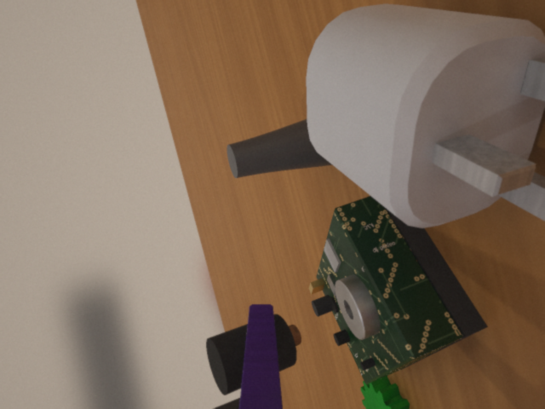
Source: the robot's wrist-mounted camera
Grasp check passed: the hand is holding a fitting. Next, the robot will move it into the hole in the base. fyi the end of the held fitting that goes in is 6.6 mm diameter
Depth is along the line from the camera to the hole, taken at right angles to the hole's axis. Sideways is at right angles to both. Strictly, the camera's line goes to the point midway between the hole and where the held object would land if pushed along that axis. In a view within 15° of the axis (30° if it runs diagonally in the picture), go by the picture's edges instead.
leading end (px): x=296, y=334
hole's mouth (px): x=348, y=310
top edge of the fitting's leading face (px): x=292, y=324
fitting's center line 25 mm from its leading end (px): x=224, y=362
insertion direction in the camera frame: [0.93, -0.31, 0.18]
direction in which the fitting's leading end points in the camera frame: [0.88, -0.19, 0.44]
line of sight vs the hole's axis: 75°
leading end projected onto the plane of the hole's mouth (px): x=352, y=311
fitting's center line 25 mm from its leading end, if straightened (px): x=222, y=363
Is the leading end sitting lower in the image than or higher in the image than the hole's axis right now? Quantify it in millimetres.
lower, 1 mm
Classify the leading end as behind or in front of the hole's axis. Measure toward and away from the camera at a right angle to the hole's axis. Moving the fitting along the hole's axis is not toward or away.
in front
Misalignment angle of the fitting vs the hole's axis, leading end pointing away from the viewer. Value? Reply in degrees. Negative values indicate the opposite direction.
17
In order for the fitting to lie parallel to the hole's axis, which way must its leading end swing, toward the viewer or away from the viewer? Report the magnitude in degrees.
toward, 17°
